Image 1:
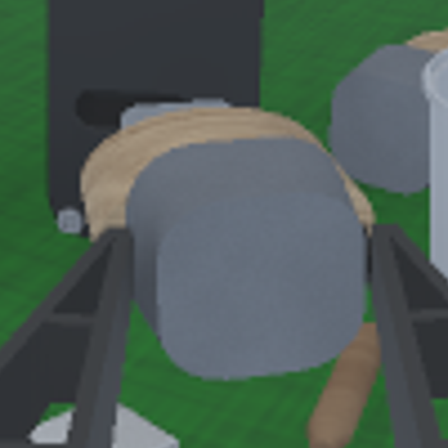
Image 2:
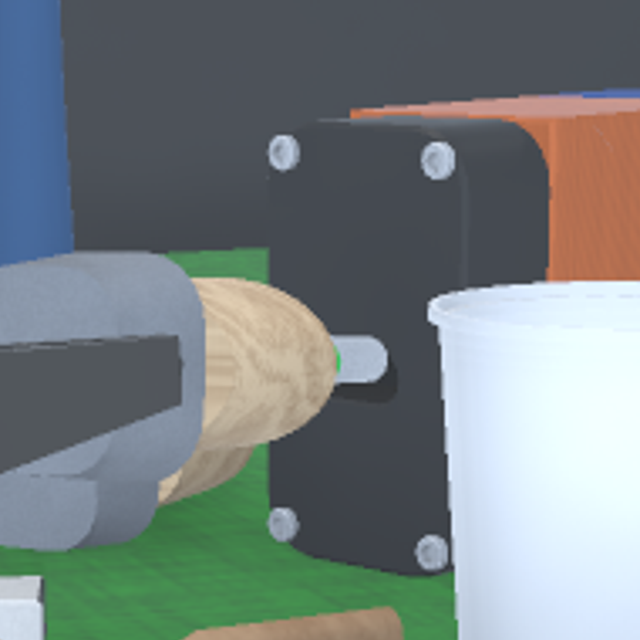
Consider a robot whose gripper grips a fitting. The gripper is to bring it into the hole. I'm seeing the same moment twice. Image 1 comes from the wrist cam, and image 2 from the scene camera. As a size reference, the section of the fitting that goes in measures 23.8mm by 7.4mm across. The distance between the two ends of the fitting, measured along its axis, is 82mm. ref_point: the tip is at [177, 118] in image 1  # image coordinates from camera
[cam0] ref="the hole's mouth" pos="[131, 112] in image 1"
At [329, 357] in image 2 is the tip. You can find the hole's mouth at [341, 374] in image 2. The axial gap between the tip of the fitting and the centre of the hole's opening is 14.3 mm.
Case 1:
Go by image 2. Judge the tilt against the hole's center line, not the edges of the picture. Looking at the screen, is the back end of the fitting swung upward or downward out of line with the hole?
upward

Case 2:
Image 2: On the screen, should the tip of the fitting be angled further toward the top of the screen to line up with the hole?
Yes

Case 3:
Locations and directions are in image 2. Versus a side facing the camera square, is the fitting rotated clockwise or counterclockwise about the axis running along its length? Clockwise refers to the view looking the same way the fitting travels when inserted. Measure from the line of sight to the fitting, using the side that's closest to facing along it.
clockwise

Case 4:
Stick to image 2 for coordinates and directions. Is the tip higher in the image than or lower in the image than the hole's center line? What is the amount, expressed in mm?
higher, 3.1 mm

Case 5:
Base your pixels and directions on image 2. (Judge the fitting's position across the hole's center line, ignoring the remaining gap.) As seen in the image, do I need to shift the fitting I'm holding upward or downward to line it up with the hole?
downward

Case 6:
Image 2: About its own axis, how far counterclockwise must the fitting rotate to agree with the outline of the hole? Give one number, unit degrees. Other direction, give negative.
-3

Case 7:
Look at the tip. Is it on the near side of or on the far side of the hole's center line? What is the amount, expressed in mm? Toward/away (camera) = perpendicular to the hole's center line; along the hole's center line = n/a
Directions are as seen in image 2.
near side, 11.4 mm

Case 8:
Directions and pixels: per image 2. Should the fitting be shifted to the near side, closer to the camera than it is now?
No

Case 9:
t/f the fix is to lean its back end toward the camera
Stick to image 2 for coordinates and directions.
false

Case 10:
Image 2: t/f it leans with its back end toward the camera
true
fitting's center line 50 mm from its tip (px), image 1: [222, 208]
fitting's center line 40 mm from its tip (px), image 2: [195, 363]
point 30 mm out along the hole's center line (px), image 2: [219, 394]
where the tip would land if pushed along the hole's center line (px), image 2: [386, 348]
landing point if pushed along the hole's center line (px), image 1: [180, 92]
